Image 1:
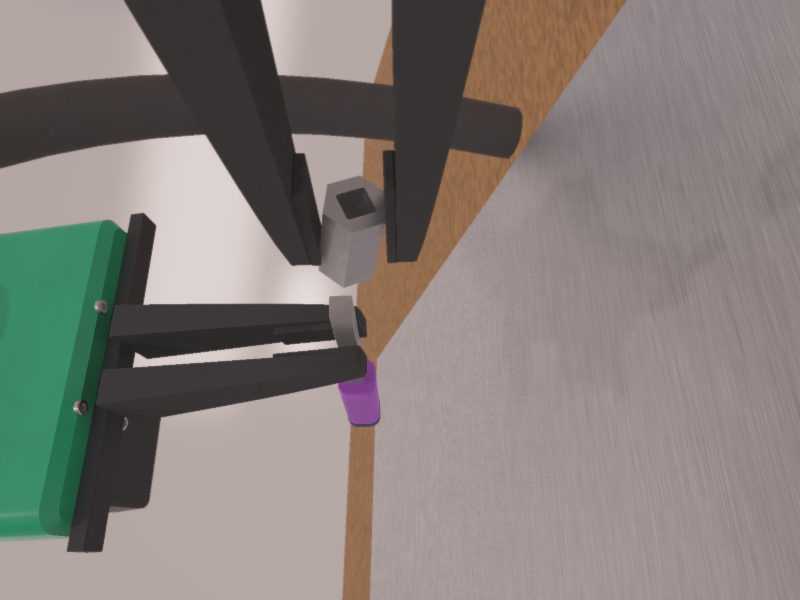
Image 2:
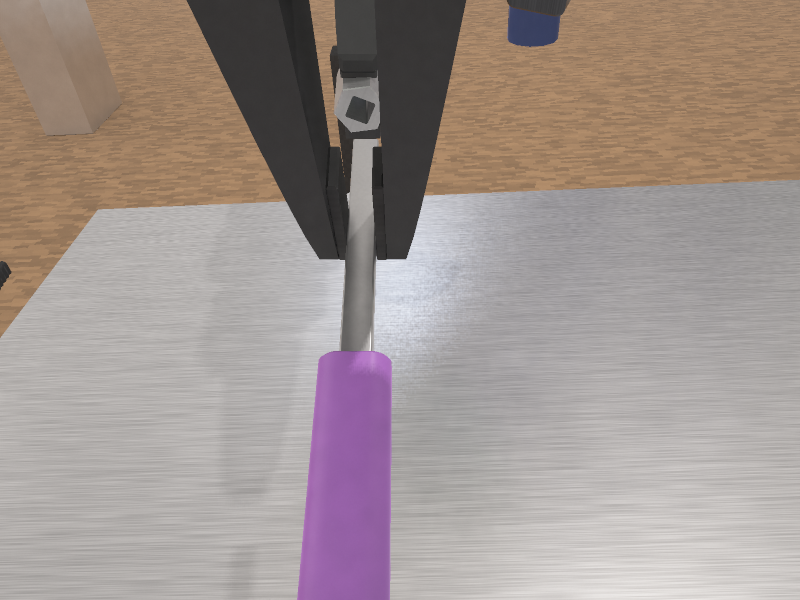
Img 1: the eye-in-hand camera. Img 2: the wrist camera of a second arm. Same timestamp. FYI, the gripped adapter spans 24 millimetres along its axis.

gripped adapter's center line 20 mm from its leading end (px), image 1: (354, 213)
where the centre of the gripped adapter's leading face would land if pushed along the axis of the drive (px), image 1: (353, 297)
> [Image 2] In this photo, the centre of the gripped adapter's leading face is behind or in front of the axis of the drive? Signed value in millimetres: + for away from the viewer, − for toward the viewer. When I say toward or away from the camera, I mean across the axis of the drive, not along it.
+4
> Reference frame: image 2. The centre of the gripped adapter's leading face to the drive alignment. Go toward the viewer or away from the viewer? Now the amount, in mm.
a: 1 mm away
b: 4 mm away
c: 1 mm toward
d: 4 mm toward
d
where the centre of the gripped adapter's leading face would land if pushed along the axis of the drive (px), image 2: (357, 159)
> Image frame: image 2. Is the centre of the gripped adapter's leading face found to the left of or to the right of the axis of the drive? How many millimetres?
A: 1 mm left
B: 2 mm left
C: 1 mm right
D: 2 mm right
B
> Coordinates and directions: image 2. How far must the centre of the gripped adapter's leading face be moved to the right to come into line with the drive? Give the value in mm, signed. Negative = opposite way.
+2
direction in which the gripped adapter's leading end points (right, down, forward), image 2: [0.04, 0.72, -0.69]
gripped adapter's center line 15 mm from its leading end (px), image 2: (360, 85)
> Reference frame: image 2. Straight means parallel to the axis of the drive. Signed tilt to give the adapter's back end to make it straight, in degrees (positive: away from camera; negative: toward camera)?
-9°
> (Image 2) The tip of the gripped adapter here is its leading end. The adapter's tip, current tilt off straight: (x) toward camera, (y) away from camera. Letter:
x
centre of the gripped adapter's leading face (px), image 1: (347, 262)
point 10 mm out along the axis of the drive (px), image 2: (367, 123)
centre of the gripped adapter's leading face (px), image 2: (360, 110)
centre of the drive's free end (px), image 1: (340, 306)
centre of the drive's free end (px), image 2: (366, 149)
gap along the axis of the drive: 20 mm
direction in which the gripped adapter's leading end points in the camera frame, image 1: [-0.16, 0.46, 0.87]
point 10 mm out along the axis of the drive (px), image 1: (336, 289)
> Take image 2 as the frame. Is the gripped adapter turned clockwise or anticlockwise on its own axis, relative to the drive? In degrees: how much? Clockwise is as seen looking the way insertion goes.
anticlockwise, 23 degrees
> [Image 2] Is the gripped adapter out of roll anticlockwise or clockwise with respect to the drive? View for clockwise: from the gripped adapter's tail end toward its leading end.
anticlockwise
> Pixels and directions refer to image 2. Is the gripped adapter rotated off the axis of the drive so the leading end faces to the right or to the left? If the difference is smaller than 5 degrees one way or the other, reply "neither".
neither
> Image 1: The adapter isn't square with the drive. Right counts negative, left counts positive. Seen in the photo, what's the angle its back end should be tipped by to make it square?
9°
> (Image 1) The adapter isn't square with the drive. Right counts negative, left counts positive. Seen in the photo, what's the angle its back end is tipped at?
-9°
